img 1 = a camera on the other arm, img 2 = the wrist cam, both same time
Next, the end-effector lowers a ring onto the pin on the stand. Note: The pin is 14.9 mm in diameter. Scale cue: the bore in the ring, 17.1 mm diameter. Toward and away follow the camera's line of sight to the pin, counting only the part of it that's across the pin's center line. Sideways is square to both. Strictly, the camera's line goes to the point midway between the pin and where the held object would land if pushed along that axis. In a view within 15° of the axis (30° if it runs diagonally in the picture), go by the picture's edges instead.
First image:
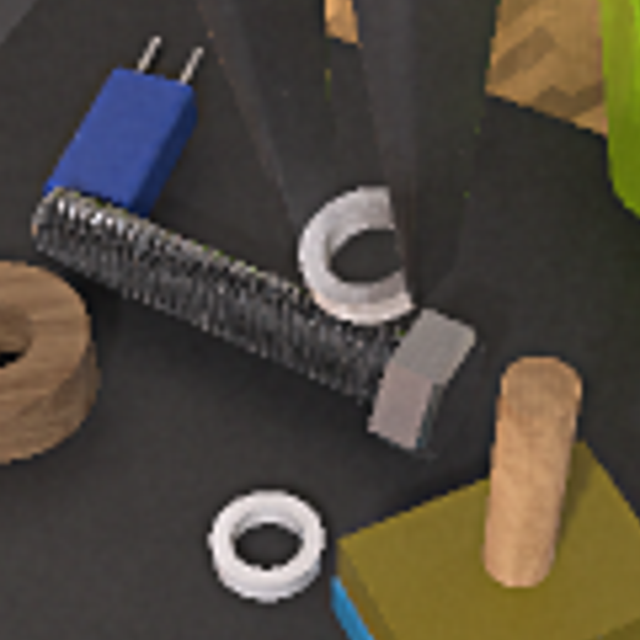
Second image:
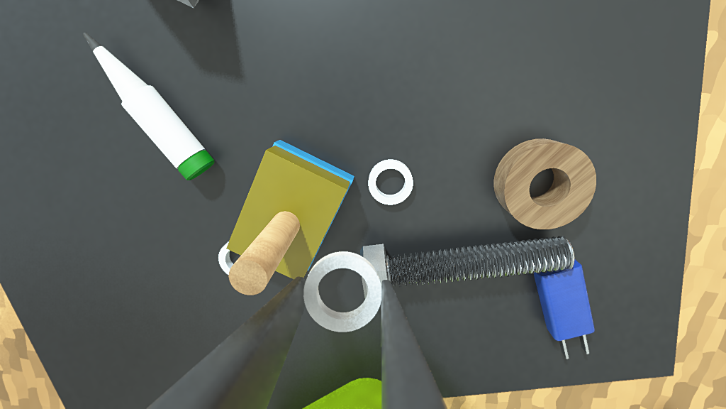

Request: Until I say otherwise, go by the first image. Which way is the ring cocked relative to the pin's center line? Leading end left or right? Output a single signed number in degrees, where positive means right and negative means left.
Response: 11
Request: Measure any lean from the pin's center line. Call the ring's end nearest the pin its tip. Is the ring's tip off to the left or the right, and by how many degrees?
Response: The right, 11°
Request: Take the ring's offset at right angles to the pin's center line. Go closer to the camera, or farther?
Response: Closer.
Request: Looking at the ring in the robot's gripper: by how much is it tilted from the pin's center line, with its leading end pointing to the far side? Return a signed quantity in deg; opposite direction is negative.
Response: 9
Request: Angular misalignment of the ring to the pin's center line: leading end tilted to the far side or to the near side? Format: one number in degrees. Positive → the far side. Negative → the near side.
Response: 9
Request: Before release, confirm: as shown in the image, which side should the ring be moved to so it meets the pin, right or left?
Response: Right
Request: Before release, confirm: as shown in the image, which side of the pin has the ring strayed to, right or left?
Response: Left
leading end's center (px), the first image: [373, 265]
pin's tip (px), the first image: [541, 387]
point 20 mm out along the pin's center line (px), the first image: [550, 317]
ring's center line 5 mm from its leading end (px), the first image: [368, 250]
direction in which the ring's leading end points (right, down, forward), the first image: [0.19, 0.42, 0.89]
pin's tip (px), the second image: [248, 277]
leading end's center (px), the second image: [343, 288]
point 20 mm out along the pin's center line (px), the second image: [226, 307]
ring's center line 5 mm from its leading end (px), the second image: [342, 292]
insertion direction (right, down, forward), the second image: [0.05, -0.30, 0.95]
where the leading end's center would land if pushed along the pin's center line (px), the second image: [346, 273]
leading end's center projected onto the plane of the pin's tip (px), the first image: [373, 302]
